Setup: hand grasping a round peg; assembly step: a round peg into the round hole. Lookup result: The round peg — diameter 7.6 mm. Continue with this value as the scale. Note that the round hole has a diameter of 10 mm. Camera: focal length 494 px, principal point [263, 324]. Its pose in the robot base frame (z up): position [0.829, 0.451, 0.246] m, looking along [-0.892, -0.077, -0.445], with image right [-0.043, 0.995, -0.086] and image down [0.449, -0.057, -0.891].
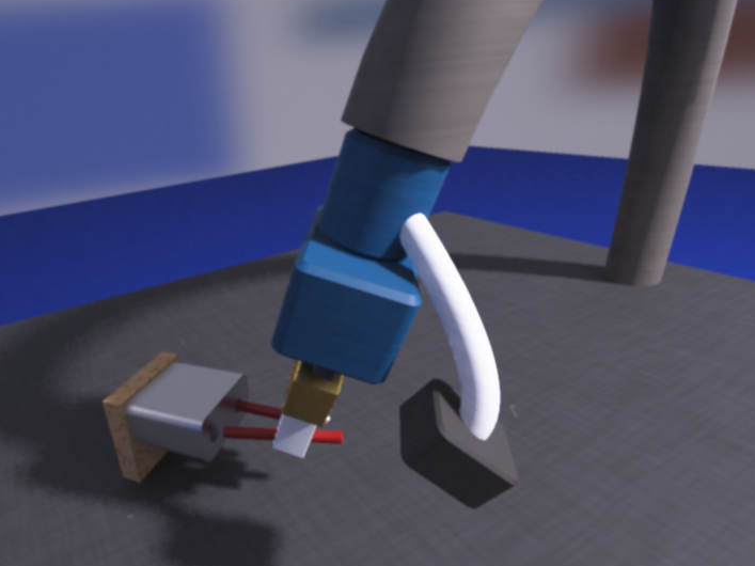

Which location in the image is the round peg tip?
[224, 432]
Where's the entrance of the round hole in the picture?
[214, 435]
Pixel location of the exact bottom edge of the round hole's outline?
[212, 443]
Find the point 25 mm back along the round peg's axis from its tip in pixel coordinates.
[262, 433]
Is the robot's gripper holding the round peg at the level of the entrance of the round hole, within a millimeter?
no
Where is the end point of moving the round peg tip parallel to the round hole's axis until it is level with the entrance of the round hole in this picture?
[218, 430]
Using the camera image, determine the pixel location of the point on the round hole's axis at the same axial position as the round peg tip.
[220, 437]
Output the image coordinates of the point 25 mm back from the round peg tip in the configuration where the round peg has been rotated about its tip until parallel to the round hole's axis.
[259, 440]
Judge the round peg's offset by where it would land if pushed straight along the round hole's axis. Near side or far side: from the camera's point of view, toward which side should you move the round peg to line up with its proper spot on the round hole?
Near side
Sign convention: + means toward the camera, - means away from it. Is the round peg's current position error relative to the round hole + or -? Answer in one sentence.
The error is -.
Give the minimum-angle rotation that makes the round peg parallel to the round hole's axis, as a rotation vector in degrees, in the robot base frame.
[-1, 1, -13]
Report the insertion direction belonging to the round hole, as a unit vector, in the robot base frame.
[-0.38, -0.93, 0.00]
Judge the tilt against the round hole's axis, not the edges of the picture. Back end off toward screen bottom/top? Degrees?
Toward screen top, 10°
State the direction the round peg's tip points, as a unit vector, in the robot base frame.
[-0.17, -0.99, -0.03]
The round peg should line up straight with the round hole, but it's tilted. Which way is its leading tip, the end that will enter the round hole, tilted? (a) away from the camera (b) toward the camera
b
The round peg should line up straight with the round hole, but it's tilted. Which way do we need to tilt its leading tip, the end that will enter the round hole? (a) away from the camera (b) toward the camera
a
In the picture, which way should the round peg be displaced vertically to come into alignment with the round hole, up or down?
Down
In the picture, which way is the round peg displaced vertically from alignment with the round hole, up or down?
Up
